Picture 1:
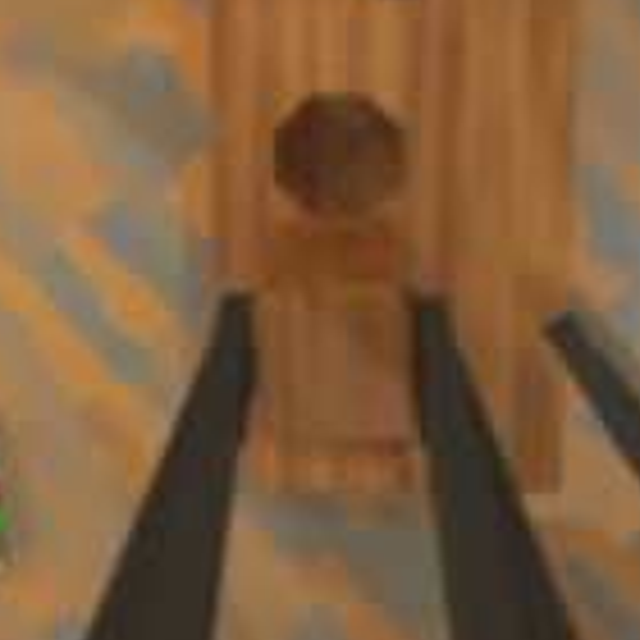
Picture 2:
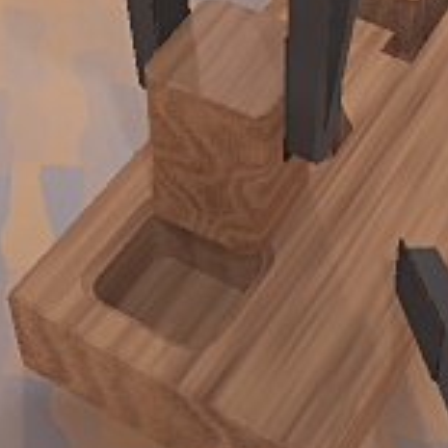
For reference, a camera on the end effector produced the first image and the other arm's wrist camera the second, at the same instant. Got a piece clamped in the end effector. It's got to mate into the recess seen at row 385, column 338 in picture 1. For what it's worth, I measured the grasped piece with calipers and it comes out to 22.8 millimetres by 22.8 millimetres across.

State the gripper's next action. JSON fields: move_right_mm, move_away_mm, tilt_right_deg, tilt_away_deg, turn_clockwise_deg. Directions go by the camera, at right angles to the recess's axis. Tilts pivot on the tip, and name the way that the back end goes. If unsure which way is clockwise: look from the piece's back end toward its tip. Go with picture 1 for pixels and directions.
{"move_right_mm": 0.6, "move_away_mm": 19.5, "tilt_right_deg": 0, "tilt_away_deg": 0, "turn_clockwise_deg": 2}
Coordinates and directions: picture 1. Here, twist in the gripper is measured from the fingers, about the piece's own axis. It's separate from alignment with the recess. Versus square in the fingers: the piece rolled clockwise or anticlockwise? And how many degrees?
2 degrees anticlockwise
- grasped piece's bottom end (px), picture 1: (334, 280)
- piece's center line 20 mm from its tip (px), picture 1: (333, 326)
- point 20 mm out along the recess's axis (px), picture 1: (339, 442)
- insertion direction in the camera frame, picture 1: [0.02, -0.15, 0.99]
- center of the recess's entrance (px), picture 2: (178, 268)
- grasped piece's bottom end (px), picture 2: (231, 193)
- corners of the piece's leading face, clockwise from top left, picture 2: (208, 133), (314, 175), (257, 260), (146, 212)
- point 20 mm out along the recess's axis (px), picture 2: (176, 195)
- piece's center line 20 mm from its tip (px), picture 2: (233, 118)
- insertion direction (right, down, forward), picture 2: [0.05, 0.76, 0.65]
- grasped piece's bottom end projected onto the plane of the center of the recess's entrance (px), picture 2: (231, 194)
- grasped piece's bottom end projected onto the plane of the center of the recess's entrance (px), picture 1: (334, 280)
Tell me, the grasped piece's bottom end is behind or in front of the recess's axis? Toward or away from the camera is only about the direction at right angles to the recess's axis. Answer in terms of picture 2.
behind
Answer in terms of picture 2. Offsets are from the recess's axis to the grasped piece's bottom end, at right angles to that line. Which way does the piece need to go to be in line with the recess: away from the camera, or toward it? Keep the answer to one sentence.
It needs to go toward the camera.
